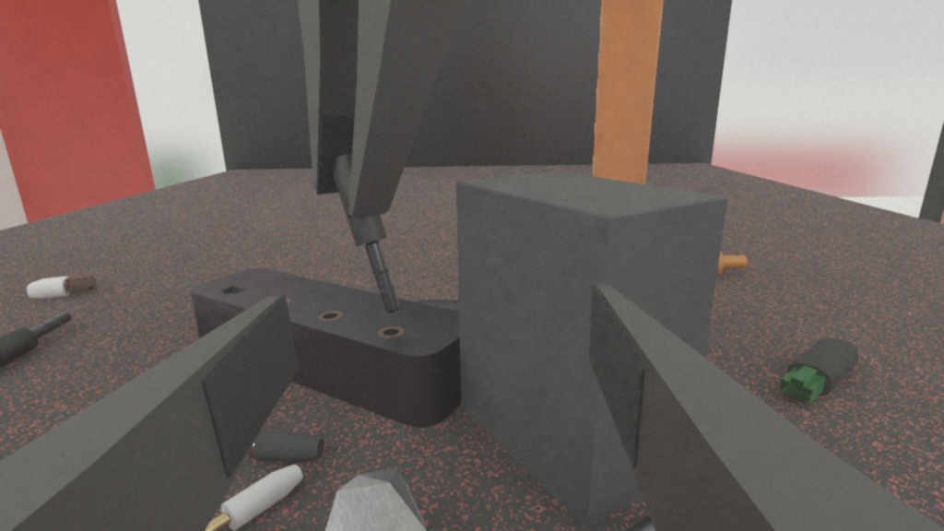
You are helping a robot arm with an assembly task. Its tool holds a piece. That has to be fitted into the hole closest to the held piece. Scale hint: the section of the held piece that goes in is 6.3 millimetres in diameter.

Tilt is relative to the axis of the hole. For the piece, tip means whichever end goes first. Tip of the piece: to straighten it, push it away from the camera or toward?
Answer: Away
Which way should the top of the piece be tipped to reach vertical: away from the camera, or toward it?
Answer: toward
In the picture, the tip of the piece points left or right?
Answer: right
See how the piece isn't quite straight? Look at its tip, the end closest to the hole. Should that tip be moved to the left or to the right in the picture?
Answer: Left
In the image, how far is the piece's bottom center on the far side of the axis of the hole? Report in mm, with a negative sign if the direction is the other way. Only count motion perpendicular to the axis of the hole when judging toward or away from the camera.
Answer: +1.4
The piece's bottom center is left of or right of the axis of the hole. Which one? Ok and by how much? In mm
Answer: Right, 1.7 mm
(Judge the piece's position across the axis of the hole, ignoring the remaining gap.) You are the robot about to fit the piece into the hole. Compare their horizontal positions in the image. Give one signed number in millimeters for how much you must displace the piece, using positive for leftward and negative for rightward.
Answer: +1.7 mm
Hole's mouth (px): (391, 332)
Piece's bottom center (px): (393, 311)
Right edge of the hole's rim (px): (399, 331)
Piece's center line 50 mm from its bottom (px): (356, 194)
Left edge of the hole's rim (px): (383, 332)
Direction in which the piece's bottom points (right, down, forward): [0.29, 0.95, 0.09]
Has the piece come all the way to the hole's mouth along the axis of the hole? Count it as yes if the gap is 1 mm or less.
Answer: No
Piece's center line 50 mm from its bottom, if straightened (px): (385, 191)
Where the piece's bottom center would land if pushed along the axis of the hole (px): (395, 330)
